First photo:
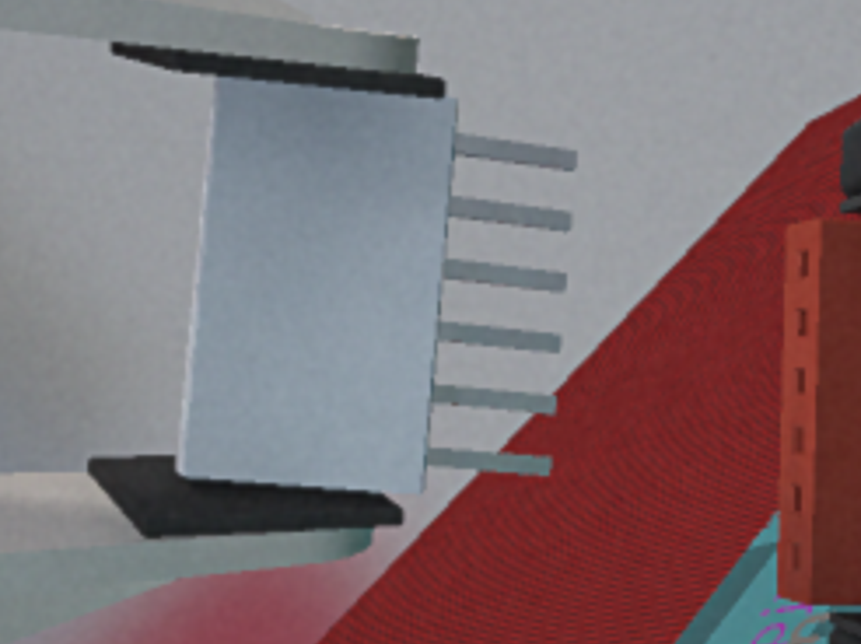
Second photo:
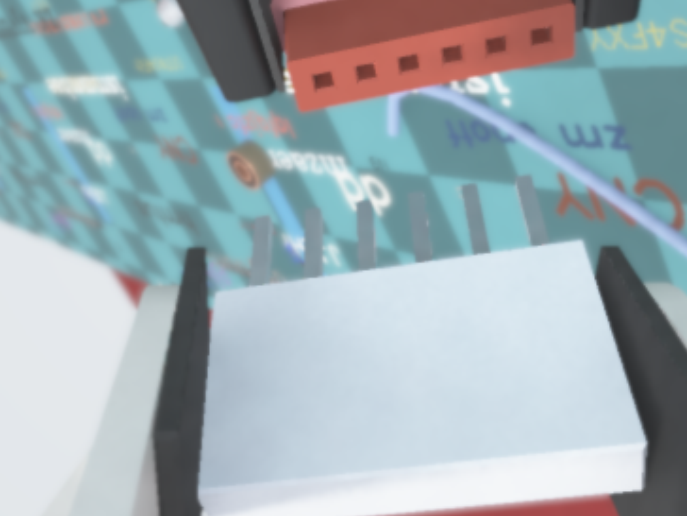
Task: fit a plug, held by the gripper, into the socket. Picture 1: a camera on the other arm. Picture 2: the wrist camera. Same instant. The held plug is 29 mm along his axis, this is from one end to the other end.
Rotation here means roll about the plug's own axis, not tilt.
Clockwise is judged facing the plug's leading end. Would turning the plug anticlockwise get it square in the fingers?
Yes
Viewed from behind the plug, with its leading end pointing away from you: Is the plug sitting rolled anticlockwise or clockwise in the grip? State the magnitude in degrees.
Anticlockwise, 14.3°
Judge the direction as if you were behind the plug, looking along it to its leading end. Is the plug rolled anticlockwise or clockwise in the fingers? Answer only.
Anticlockwise
